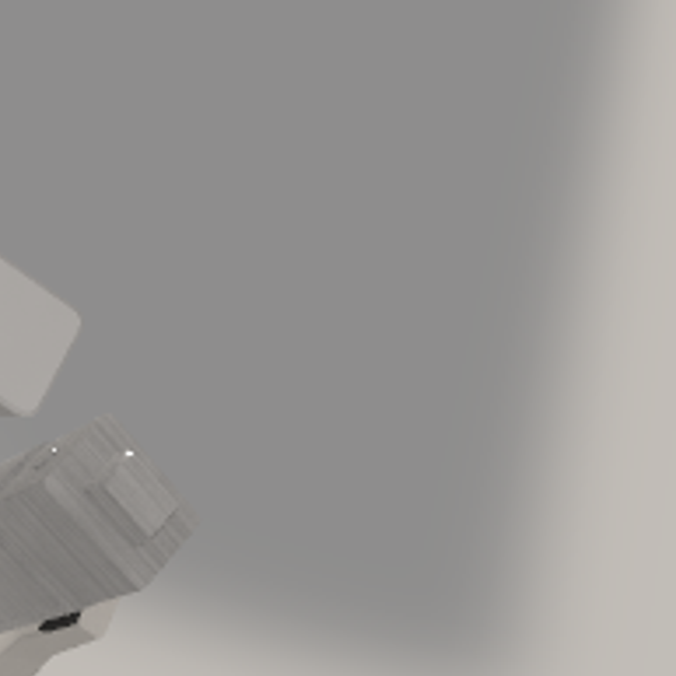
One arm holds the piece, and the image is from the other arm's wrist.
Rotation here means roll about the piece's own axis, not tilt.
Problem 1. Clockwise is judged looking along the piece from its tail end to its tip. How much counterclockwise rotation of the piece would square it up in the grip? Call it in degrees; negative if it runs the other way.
-17
